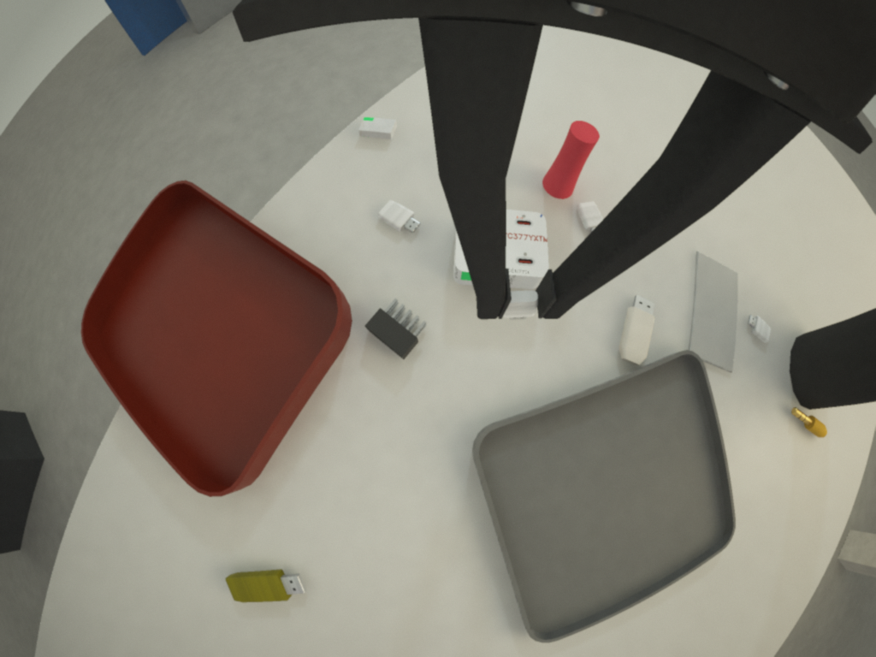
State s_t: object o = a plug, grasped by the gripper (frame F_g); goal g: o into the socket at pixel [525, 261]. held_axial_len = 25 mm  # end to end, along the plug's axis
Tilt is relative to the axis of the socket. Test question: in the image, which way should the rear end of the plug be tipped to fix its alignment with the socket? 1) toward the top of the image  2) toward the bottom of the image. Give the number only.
2
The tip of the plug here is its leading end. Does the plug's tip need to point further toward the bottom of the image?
No
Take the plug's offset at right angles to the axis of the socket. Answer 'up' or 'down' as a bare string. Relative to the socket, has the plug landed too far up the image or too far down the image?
down
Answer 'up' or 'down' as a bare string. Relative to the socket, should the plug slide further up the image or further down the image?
up
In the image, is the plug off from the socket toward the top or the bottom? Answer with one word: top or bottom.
bottom
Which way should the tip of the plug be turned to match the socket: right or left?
Left
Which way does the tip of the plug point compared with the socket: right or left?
Right
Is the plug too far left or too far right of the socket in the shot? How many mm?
Left, 11.3 mm
